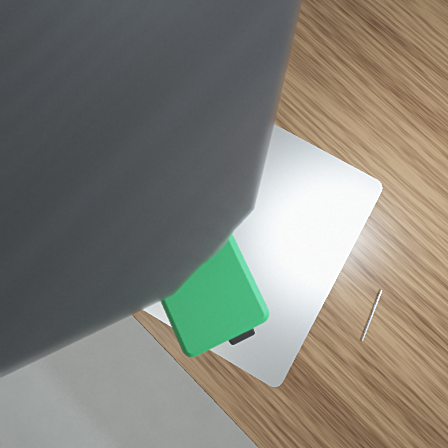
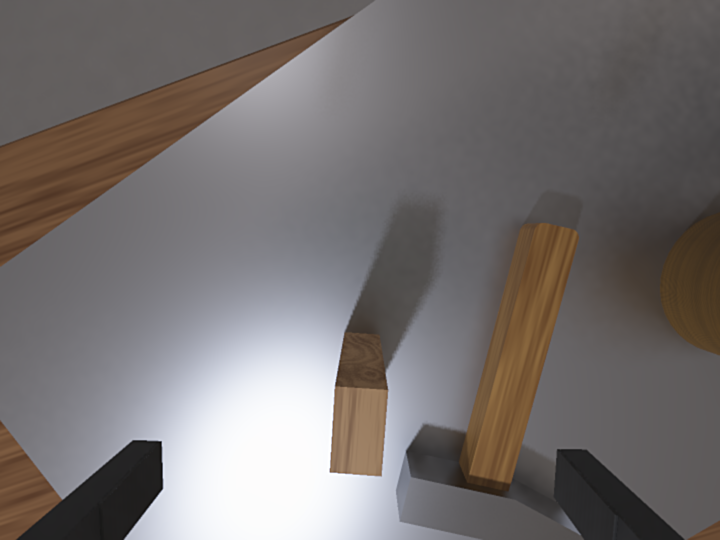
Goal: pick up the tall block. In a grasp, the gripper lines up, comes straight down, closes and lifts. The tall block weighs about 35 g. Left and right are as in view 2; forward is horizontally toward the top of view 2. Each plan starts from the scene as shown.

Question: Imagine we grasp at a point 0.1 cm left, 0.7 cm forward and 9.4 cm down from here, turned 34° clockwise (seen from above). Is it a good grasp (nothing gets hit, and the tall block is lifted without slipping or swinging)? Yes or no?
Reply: No

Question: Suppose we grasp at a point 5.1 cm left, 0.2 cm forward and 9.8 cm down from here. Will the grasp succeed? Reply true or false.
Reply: false

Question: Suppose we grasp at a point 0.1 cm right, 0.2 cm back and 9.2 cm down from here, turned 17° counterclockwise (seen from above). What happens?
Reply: It's held firmly, and lifts cleanly.
